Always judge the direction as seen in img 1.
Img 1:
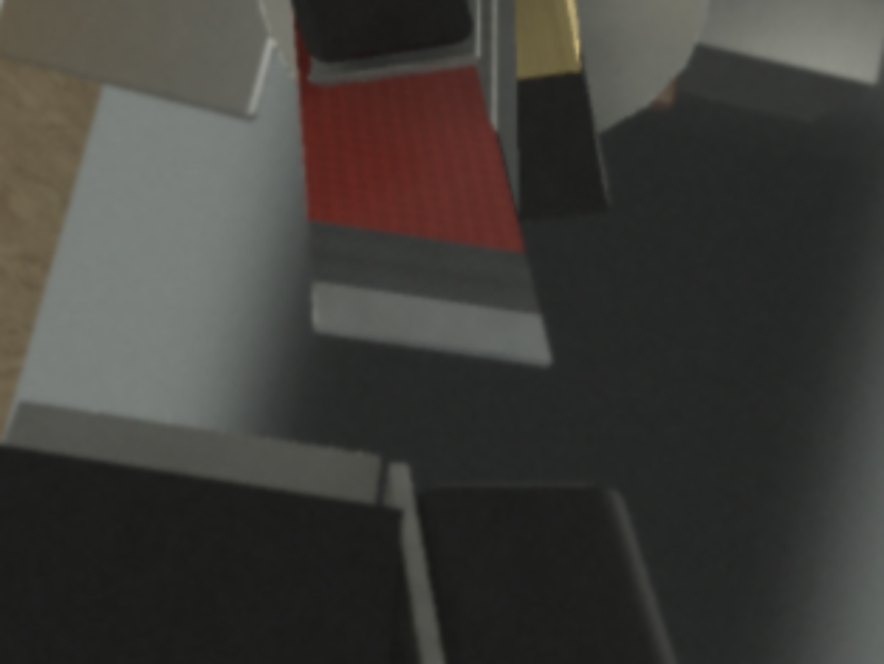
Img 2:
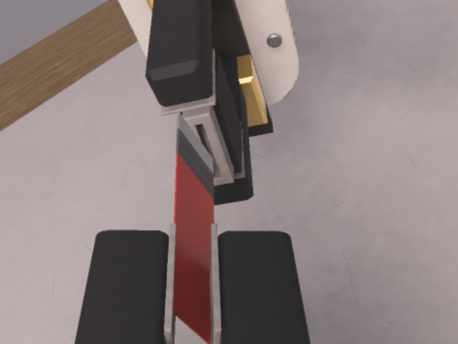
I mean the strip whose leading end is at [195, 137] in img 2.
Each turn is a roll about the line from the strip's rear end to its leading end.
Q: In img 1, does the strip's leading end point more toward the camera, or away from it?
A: toward
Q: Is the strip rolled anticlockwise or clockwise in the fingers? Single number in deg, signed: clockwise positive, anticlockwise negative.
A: 26.9
